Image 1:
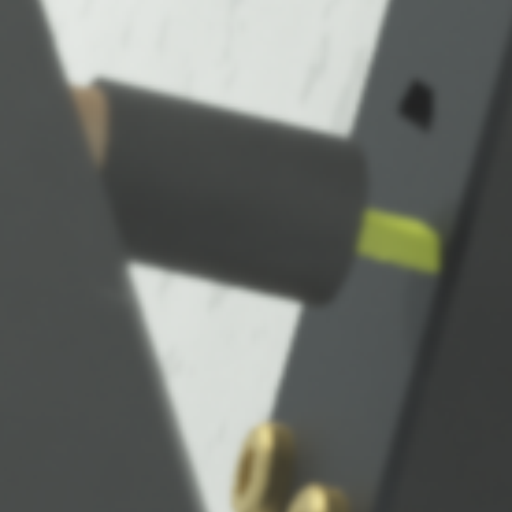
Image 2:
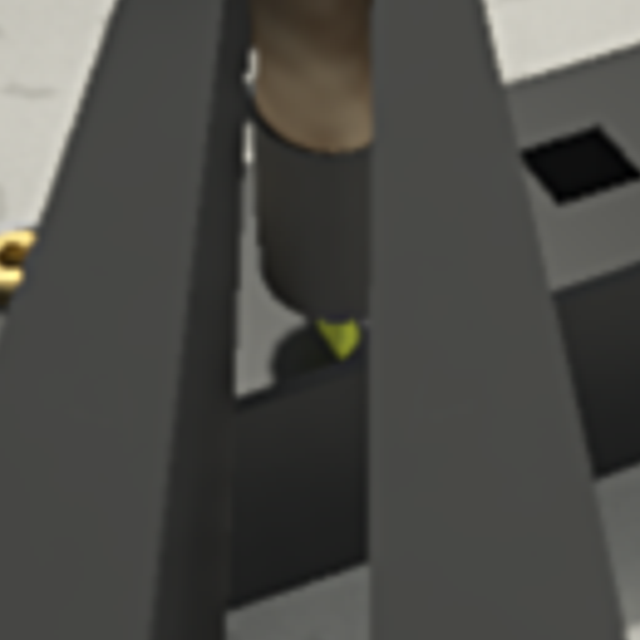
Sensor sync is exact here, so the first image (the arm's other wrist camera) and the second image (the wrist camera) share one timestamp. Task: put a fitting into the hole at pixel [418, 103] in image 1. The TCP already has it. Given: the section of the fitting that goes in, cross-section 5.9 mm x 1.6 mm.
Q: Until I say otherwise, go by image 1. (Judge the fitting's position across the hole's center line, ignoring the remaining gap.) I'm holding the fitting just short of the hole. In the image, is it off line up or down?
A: down

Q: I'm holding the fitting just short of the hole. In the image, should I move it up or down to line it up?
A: up

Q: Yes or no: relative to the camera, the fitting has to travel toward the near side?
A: No
